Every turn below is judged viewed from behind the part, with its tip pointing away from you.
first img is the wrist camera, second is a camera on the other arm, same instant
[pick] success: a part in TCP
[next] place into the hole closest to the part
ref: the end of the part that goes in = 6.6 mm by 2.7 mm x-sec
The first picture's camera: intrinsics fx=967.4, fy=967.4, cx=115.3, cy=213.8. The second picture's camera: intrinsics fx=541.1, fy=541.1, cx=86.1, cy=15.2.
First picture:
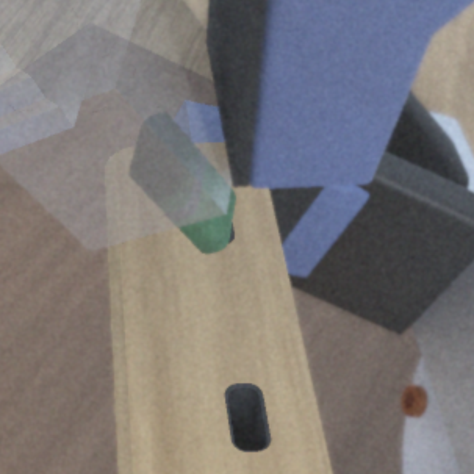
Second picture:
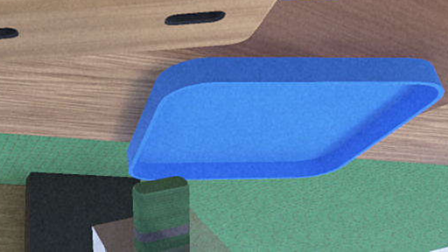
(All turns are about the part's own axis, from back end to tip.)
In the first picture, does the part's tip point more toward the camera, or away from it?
Away

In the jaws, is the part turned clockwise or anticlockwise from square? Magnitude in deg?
17.2° clockwise
